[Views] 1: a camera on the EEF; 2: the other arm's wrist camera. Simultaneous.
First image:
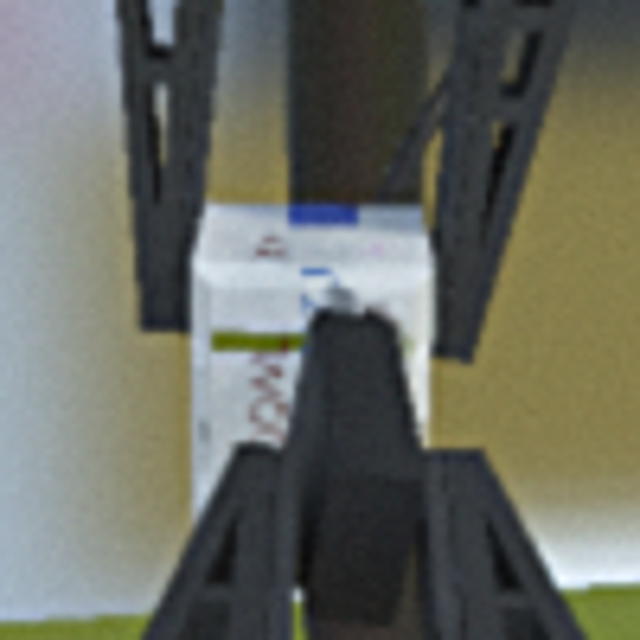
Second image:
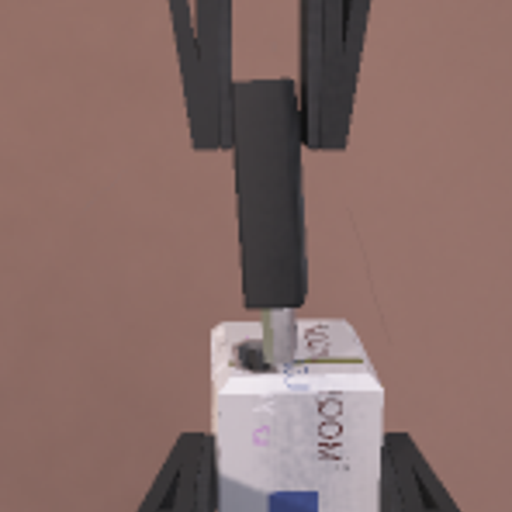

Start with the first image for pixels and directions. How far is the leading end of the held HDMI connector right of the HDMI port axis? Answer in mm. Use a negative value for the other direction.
-3.9

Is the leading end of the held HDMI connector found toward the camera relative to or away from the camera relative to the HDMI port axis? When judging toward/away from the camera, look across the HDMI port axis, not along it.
toward

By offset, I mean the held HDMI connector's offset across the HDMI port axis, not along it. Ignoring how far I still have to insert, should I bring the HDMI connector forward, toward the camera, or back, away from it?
I should bring it back.

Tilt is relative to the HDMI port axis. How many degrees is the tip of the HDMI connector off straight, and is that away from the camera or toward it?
8°, toward the camera

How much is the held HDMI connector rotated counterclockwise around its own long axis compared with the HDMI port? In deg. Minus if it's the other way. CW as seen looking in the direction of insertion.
-10

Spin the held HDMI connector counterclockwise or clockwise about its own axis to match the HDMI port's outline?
counterclockwise

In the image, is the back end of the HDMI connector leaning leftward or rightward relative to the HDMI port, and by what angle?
Rightward, 2°

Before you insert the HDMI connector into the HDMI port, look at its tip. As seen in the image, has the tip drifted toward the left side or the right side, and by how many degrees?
The left side, 2 degrees
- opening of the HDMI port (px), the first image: (372, 371)
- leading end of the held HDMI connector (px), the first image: (334, 345)
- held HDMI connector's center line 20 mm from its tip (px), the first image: (347, 432)
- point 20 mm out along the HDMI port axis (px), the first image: (378, 433)
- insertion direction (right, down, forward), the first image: [-0.03, -0.31, 0.95]
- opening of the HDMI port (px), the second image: (253, 356)
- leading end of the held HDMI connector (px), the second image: (281, 356)
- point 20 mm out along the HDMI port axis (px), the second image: (253, 235)
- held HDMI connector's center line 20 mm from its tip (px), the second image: (273, 230)
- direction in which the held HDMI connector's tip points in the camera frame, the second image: [0.06, 0.97, 0.24]
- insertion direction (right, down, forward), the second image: [-0.01, 0.93, 0.37]
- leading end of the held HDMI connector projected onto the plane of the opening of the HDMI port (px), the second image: (281, 362)
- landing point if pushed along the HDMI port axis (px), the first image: (334, 342)

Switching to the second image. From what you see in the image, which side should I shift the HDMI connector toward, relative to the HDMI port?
The left

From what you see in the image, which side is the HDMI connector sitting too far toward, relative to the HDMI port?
The right
